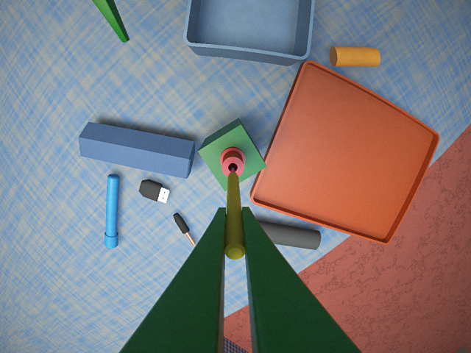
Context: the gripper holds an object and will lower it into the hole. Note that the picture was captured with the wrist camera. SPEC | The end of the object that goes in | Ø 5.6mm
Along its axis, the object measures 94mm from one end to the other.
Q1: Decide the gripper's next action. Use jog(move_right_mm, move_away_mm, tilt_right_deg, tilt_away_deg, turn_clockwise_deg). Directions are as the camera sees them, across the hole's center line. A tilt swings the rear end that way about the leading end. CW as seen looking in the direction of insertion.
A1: jog(0.1, -0.1, 0, 0, 0)
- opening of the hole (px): (232, 167)
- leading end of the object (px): (232, 168)
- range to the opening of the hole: 16.9 cm
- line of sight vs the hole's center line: 16°
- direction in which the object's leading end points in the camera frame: [-0.02, -0.30, 0.95]
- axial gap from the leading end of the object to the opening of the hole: 2 mm
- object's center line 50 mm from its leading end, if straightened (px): (233, 198)
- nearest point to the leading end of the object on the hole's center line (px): (232, 168)
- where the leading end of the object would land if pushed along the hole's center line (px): (232, 167)
